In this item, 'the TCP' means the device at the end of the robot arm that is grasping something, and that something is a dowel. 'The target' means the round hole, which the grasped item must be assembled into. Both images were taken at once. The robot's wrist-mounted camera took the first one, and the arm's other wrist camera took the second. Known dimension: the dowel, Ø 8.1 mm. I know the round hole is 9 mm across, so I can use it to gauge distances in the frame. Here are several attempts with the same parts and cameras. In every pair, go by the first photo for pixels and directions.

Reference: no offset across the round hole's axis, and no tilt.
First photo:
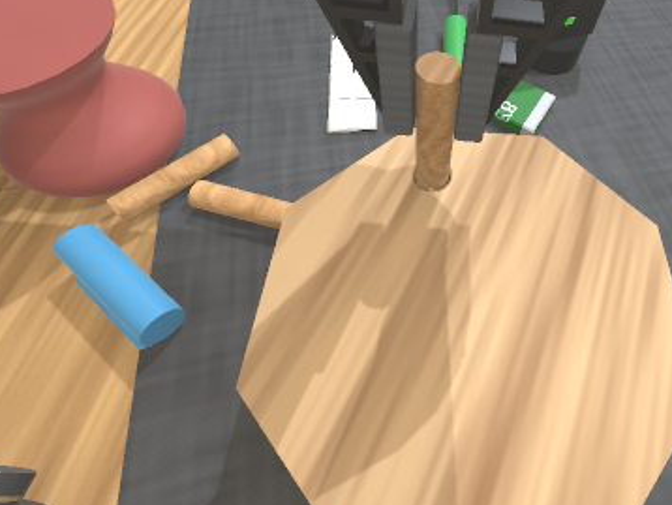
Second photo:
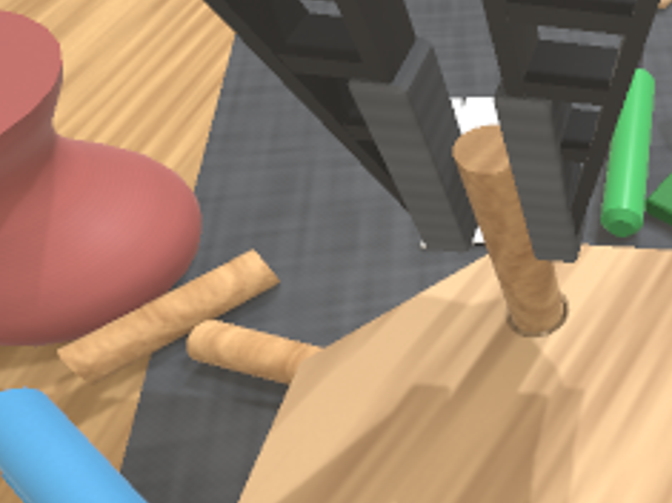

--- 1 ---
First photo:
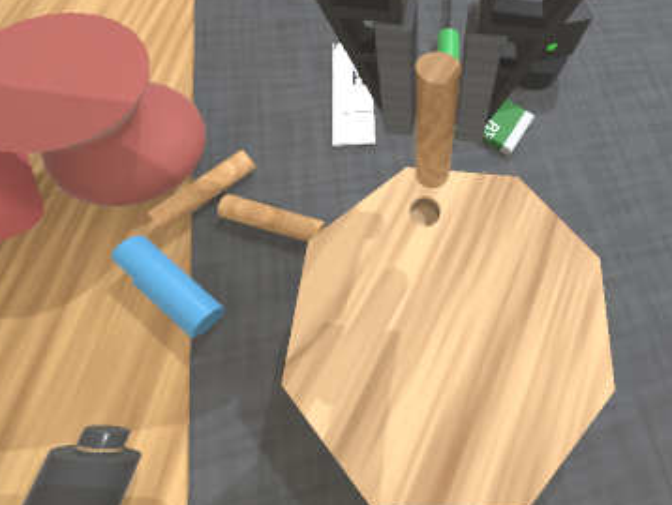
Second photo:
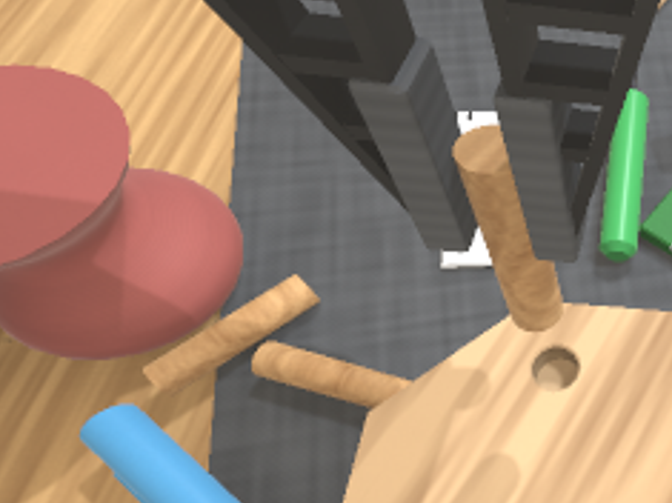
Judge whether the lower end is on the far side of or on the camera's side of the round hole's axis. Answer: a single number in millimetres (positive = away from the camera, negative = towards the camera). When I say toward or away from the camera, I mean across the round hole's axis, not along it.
0

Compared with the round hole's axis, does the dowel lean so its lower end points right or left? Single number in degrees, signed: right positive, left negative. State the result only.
4

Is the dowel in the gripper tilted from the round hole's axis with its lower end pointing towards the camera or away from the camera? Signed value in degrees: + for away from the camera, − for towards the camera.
-9

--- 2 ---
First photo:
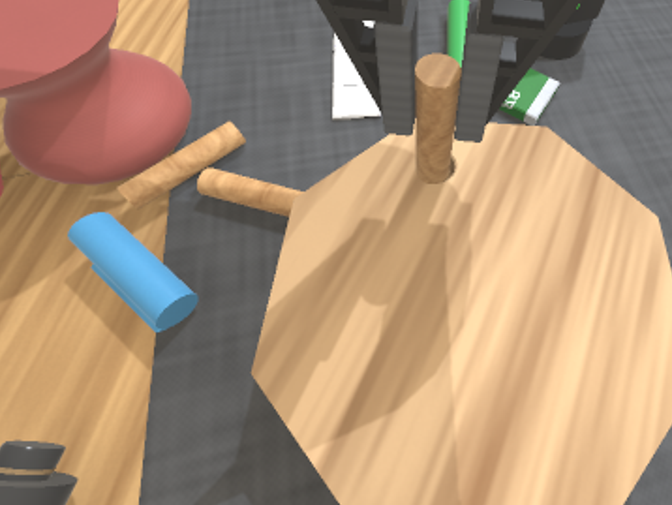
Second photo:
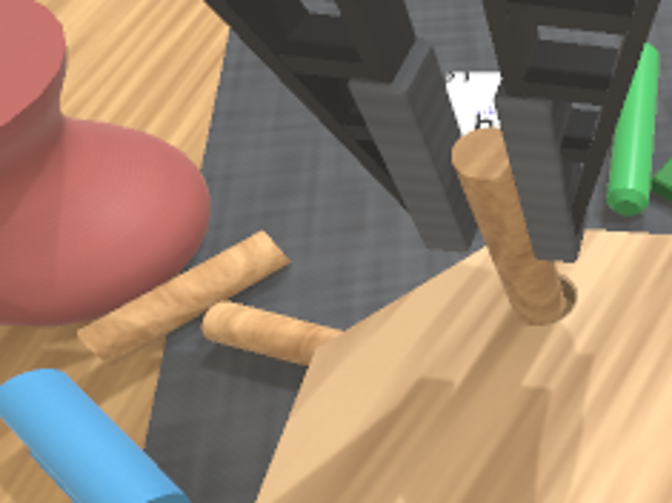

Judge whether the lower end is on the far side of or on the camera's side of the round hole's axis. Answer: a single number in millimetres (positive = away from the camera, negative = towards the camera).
-1

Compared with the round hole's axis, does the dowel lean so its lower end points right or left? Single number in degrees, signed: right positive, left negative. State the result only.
0

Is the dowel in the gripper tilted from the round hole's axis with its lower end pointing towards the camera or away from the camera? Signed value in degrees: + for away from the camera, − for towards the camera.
0

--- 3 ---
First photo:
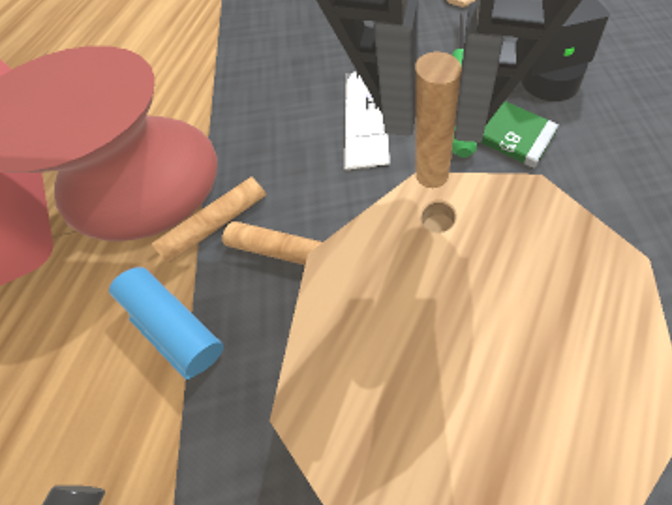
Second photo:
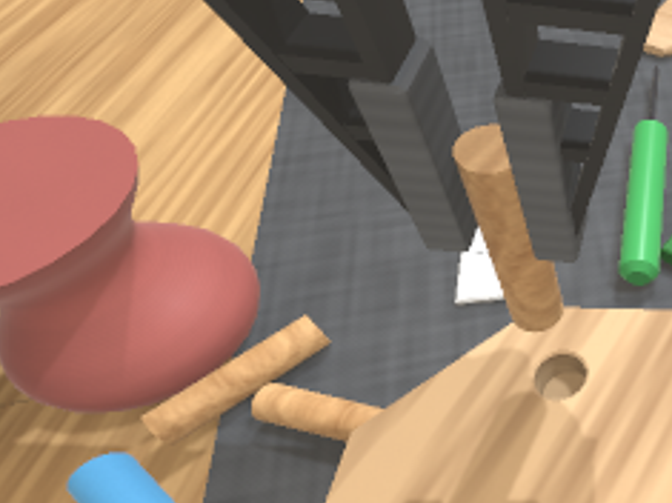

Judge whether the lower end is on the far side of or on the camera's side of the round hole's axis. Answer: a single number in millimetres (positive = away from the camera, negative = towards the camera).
4

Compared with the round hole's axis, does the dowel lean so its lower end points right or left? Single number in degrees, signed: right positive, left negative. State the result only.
-4

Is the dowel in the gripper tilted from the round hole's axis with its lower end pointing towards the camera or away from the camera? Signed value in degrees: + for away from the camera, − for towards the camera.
0

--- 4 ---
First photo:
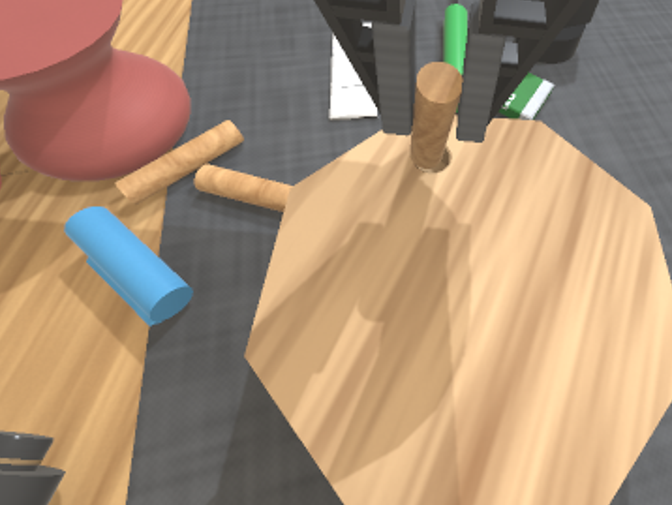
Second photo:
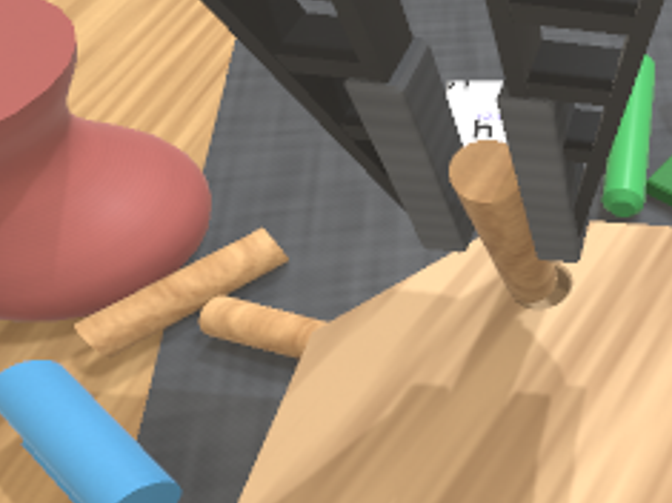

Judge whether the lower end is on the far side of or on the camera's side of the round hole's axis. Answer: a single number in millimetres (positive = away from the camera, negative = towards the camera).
0

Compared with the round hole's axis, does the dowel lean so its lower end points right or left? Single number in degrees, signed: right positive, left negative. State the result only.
-3

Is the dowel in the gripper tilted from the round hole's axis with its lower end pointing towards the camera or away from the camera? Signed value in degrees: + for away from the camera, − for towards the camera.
14

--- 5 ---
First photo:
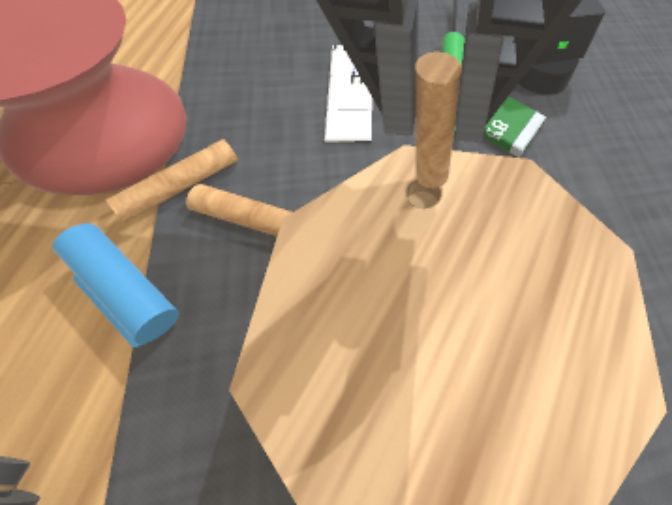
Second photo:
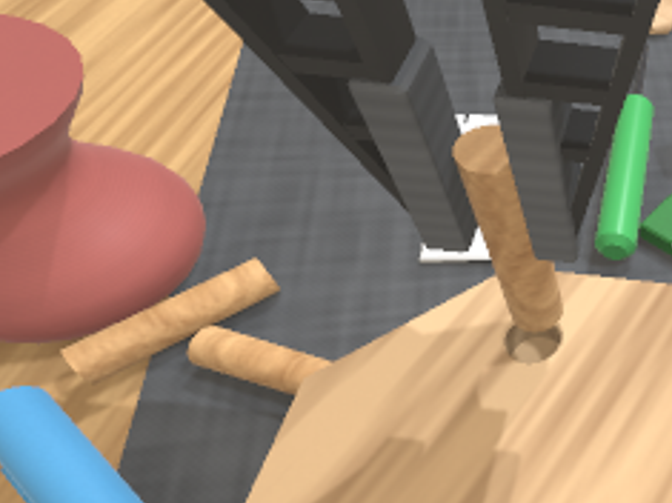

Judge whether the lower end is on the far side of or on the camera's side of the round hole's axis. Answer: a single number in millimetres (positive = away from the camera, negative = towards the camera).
1

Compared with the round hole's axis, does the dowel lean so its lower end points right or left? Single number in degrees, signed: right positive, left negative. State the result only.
3

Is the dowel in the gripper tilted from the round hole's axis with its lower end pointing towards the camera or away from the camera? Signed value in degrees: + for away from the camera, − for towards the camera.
0
